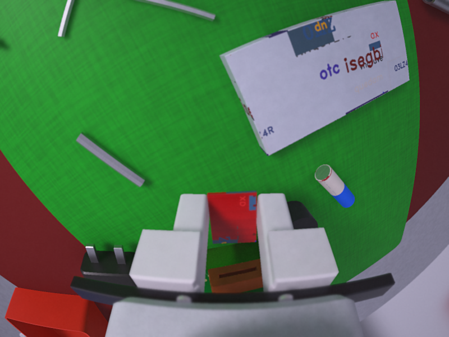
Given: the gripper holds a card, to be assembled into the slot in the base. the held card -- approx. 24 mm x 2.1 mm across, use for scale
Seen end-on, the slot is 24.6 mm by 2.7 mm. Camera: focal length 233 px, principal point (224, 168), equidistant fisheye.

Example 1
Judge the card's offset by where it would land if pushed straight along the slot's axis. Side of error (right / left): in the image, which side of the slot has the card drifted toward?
Left
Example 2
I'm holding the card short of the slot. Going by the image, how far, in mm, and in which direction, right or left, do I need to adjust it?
2.0 mm, right
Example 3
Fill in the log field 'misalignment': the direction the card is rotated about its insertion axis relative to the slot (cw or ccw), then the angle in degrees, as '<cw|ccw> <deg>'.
cw 13.0
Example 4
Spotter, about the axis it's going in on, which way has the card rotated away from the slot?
Clockwise
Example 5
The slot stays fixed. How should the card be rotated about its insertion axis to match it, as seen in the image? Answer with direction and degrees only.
counterclockwise 13.0 degrees
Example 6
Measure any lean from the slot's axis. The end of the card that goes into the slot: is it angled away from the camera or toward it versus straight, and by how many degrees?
Toward the camera, 5.3°
